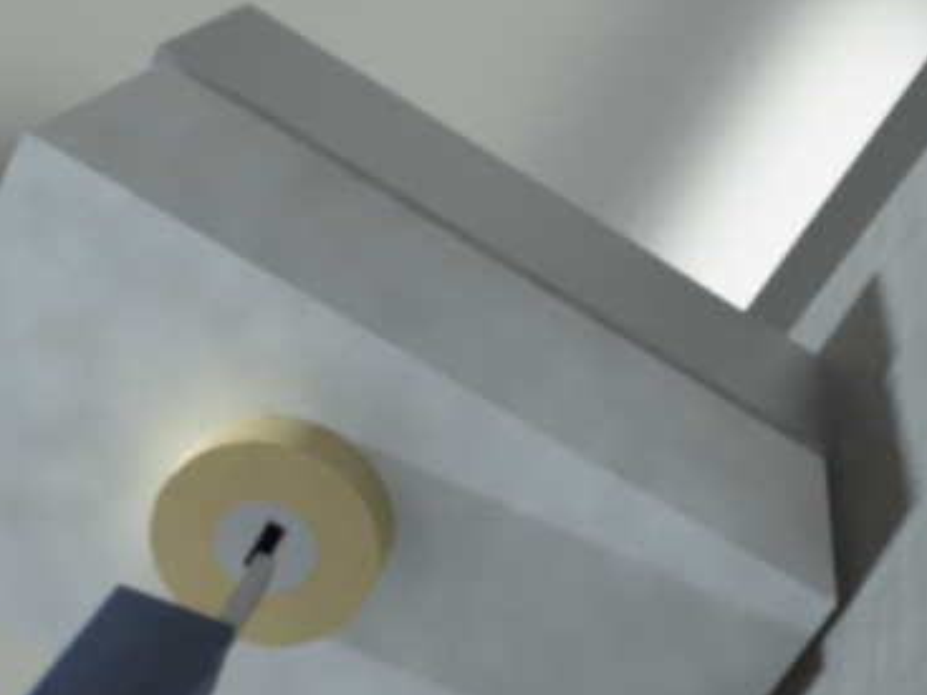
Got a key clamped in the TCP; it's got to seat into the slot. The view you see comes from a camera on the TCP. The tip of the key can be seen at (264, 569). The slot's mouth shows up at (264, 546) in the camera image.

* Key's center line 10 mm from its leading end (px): (239, 611)
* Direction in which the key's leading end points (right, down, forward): [0.00, -0.38, 0.92]
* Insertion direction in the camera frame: [0.00, -0.38, 0.92]
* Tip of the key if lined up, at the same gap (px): (216, 623)
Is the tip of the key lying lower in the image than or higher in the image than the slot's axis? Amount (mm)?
Higher, 7 mm
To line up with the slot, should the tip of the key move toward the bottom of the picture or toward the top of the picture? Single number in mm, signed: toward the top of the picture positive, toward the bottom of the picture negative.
-7
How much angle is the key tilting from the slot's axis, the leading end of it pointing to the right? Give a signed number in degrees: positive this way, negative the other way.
0
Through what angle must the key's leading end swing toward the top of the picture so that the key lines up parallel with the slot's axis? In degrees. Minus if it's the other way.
0
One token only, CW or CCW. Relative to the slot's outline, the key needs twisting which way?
CW
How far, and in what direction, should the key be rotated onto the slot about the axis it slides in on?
10 degrees clockwise
